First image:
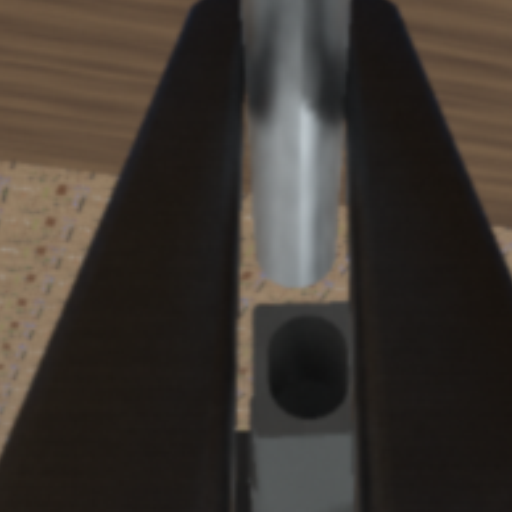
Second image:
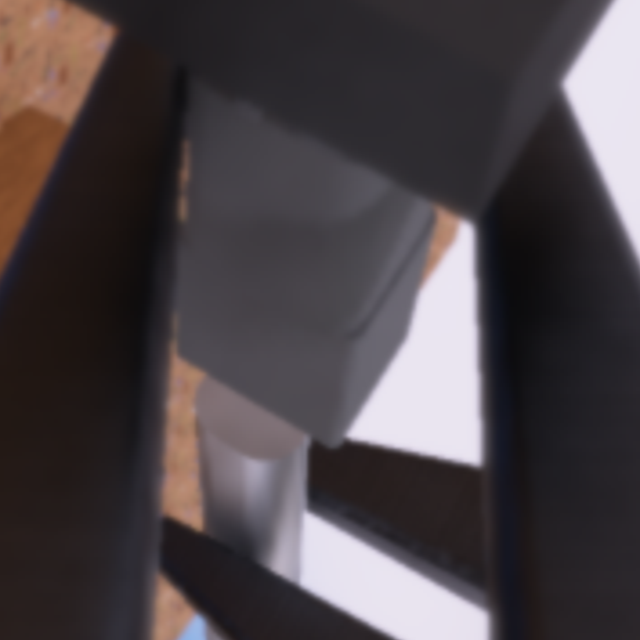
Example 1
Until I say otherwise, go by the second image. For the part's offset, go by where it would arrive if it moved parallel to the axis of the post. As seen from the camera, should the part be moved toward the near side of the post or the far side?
far

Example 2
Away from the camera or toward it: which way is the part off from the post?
toward

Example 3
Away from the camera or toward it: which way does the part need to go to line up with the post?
away

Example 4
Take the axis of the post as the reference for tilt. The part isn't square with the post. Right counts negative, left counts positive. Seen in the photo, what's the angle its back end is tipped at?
-2°

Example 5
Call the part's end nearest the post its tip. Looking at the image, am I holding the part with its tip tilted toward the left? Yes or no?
Yes

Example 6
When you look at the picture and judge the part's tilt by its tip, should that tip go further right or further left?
The tip should go further right.

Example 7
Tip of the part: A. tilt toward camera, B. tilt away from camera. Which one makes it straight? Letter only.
A

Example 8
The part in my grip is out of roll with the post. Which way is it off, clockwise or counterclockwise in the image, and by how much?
Counterclockwise, by 4°.

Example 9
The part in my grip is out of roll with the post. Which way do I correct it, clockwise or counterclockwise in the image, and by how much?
Clockwise, by 4°.

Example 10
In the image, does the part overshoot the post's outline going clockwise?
No.

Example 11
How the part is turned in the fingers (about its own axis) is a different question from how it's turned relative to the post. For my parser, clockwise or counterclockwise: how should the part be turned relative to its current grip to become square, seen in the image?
counterclockwise

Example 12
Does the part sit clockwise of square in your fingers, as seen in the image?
Yes

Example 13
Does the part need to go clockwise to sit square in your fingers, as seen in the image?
No

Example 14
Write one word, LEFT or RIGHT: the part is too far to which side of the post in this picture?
RIGHT
